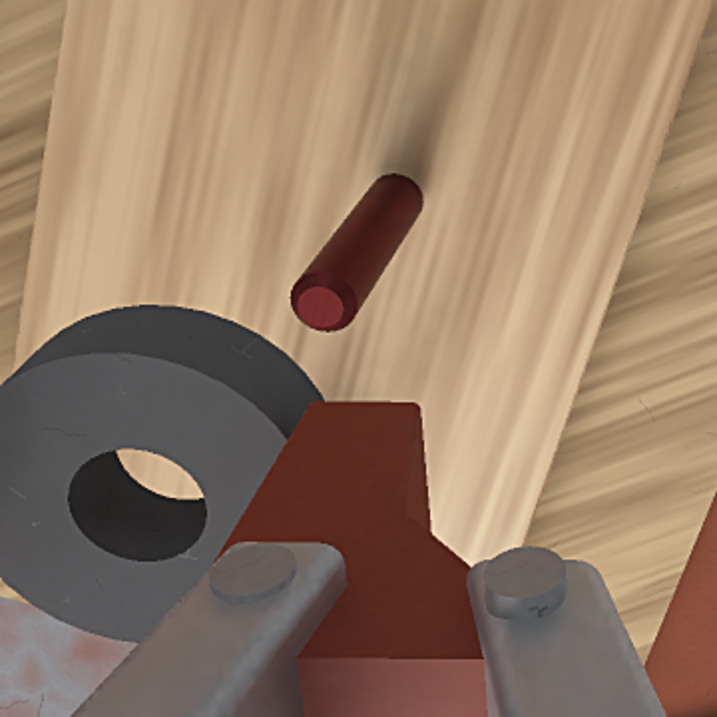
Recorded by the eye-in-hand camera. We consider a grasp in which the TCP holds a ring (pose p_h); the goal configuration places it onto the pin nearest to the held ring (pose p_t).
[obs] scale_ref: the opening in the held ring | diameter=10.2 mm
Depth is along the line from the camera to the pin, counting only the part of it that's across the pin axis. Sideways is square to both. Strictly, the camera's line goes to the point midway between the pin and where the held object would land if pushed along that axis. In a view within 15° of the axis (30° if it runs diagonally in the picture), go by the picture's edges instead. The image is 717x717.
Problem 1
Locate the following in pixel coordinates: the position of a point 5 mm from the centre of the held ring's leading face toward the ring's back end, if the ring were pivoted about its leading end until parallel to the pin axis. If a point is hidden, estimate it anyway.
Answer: (152, 482)
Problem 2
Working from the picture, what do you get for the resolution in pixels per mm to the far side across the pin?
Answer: 7.9
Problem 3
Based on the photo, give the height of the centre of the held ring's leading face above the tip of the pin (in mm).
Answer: 35.7
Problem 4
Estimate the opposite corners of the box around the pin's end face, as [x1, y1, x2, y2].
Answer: [298, 286, 343, 327]
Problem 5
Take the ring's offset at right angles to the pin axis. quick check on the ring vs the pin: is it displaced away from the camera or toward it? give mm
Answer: toward the camera, 3.7 mm
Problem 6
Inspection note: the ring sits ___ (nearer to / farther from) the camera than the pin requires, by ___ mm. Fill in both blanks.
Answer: Nearer to, 3.7 mm
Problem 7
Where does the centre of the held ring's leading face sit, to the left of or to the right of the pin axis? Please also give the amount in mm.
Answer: 2.9 mm left
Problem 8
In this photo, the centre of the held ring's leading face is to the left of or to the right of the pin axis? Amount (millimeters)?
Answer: 2.9 mm left
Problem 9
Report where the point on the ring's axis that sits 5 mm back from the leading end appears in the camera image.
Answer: (154, 482)
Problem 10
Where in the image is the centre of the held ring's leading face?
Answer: (179, 447)
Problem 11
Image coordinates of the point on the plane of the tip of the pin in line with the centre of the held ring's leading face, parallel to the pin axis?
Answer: (315, 268)
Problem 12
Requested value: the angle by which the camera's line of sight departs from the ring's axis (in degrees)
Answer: 38
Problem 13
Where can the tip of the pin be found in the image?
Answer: (320, 307)
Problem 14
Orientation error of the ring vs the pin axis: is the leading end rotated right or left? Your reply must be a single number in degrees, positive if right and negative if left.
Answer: -2
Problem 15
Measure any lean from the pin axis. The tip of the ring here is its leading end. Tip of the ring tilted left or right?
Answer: Left
